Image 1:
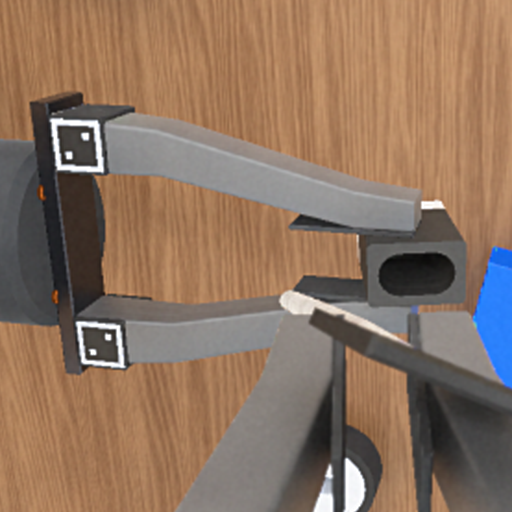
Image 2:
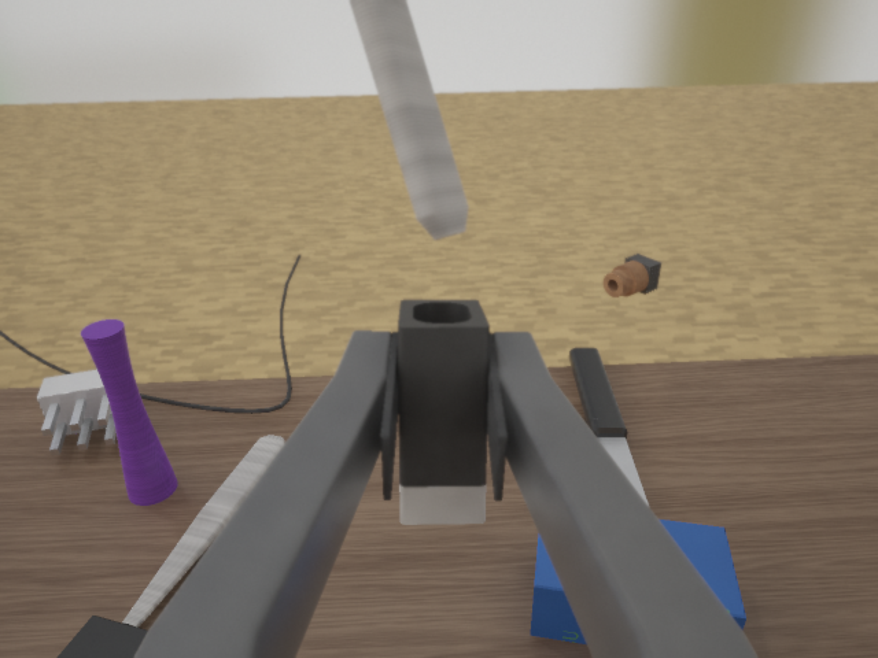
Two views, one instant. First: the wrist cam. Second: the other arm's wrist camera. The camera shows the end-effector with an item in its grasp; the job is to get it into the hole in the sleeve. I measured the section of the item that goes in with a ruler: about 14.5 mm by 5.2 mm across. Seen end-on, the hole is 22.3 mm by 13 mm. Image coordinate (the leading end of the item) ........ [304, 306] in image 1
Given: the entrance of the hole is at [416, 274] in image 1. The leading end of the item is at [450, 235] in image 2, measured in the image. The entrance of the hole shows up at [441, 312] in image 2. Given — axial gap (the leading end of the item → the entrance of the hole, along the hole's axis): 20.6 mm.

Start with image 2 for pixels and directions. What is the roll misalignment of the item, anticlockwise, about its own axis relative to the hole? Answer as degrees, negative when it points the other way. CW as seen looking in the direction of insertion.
-26

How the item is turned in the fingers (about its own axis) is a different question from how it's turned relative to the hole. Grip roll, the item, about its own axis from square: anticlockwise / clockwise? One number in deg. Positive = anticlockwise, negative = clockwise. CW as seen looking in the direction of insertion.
-24

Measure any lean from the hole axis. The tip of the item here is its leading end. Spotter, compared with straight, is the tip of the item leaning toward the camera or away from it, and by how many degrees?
Toward the camera, 7°

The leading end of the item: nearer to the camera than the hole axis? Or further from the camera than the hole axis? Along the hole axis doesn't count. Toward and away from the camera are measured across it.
nearer

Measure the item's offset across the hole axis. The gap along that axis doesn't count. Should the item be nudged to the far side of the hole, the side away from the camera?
Yes

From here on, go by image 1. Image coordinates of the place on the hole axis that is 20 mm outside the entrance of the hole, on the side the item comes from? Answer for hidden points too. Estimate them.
[426, 299]

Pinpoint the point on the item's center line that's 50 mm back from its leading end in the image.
[337, 321]

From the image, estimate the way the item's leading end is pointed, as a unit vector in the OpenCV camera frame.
[-0.21, -0.07, 0.98]

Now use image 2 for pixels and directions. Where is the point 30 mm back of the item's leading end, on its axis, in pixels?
[397, 61]

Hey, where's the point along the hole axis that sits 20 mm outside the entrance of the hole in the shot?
[441, 223]

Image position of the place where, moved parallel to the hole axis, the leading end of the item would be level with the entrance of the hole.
[449, 351]

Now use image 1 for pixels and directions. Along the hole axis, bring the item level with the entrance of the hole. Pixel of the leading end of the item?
[303, 280]

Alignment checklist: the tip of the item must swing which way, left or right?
right

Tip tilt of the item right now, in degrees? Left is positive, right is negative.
+11°
